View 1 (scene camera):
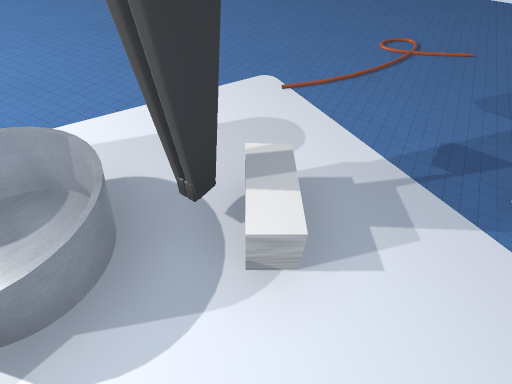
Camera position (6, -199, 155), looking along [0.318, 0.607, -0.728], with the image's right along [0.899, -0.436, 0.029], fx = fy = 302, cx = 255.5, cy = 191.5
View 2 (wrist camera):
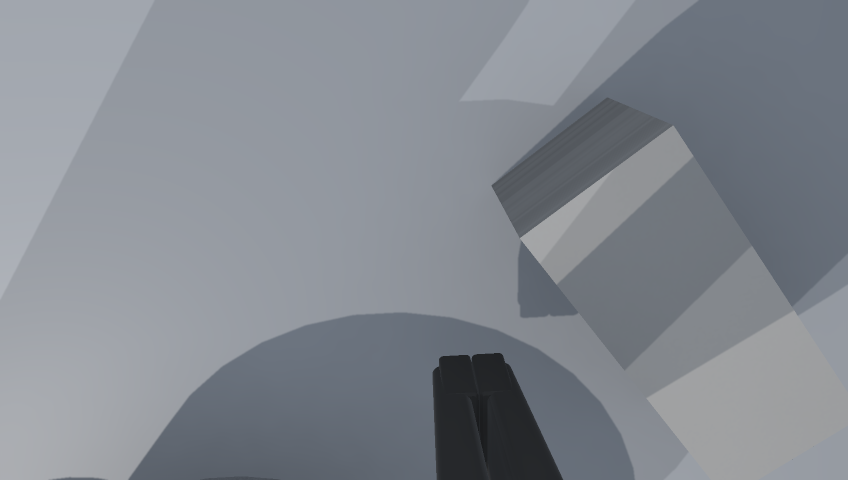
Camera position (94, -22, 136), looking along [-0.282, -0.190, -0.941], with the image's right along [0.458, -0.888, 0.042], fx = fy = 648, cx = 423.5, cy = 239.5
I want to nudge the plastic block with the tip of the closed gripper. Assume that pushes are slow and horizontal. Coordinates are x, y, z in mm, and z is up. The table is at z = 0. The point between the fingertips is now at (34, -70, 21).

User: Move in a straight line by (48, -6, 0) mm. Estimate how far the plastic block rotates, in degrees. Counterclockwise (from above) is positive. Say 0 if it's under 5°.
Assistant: -38

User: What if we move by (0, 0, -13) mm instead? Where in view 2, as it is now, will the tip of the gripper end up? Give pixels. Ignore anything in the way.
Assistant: (465, 362)
